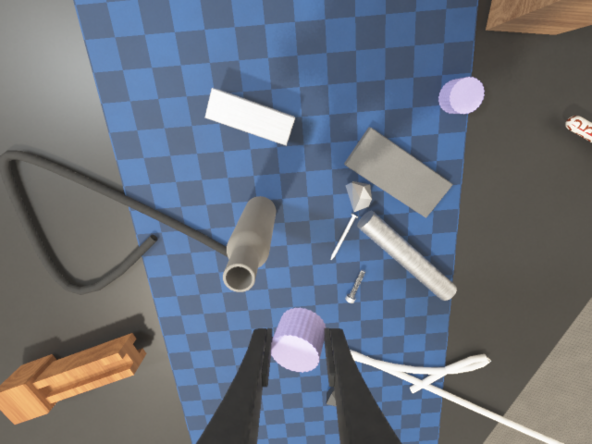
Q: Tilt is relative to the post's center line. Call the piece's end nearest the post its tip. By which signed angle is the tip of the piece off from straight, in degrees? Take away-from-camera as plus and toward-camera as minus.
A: -10°

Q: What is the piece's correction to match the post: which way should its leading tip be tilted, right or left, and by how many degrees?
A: Left, 14 degrees

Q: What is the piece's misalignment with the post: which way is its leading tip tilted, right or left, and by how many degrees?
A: Right, 14 degrees

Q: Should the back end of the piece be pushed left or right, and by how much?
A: Right, 14°

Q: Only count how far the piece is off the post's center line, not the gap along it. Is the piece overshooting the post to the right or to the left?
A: right

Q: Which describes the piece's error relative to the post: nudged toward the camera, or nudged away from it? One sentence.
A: It's nudged away from the camera.

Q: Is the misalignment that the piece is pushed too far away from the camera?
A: Yes

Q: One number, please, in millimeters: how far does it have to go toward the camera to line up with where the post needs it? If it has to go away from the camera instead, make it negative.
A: +17.2 mm
